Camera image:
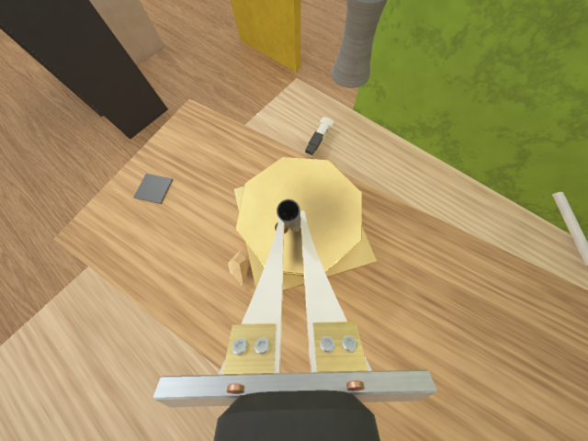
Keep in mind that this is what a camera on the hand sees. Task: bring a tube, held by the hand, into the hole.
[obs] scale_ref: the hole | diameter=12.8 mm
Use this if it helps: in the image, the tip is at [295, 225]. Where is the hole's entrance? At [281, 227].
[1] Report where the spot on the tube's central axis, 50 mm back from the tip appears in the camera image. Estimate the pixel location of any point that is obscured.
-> [292, 219]

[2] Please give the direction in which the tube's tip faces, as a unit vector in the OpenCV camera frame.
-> [0.04, 0.10, 0.99]

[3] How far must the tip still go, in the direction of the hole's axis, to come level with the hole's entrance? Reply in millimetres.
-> Can't tell exactly from this far: about 0 to 19 mm. A closer look would help.

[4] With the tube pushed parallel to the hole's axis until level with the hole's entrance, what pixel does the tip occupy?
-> [295, 226]

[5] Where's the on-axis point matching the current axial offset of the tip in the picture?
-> [281, 226]

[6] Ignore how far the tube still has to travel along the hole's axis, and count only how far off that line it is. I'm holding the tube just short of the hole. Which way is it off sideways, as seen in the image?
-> Right.

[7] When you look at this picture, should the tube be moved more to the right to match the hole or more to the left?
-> left

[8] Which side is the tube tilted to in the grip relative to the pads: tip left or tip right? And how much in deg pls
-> Right, 3°

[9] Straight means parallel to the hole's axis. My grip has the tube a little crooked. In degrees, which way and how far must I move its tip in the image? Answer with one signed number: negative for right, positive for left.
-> 3°

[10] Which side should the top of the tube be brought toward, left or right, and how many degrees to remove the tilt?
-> Right, 3°

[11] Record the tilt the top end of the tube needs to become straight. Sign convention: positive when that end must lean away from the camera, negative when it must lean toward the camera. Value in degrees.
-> 13°

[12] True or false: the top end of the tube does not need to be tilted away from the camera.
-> False

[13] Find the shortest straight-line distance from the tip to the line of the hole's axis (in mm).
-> 12 mm
